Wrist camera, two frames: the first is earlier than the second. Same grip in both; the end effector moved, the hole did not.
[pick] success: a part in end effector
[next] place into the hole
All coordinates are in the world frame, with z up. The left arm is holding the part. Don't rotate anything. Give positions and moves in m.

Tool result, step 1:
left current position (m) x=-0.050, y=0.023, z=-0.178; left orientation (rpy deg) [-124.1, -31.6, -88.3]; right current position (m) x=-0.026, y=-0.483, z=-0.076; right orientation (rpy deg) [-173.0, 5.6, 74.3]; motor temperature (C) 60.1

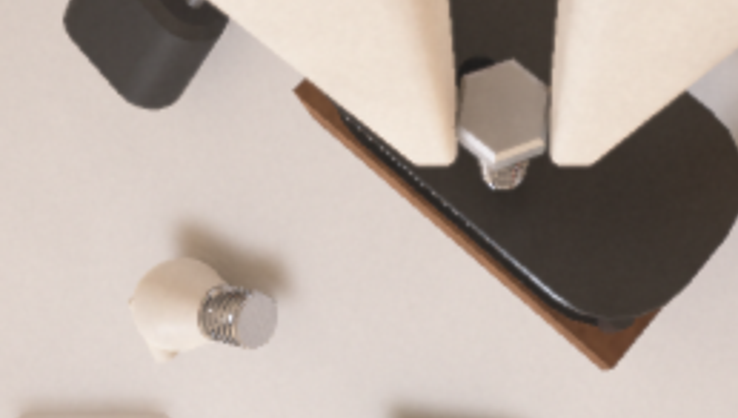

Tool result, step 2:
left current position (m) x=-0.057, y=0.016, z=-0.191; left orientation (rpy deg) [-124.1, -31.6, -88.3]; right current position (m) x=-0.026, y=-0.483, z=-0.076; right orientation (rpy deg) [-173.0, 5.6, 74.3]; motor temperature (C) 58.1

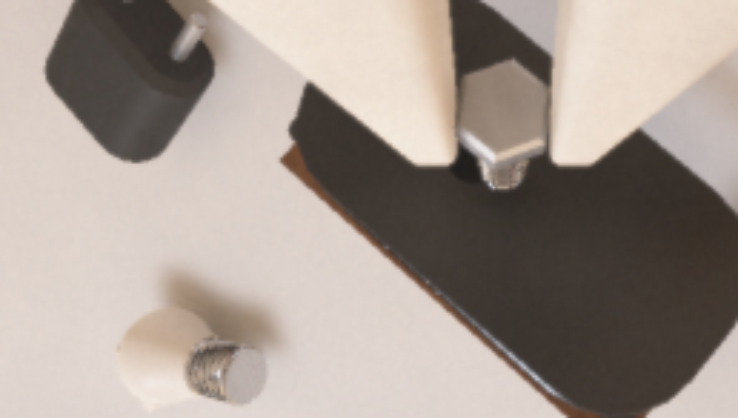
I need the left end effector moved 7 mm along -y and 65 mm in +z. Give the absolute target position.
x=-0.057, y=0.009, z=-0.126
